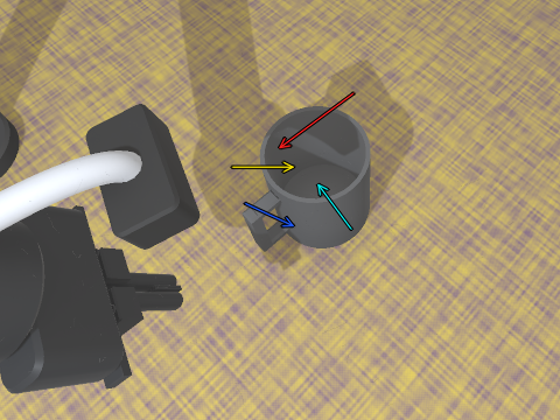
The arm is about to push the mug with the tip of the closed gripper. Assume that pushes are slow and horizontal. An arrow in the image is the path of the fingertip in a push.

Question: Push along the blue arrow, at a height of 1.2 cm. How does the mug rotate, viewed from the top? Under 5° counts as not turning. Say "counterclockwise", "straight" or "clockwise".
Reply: counterclockwise
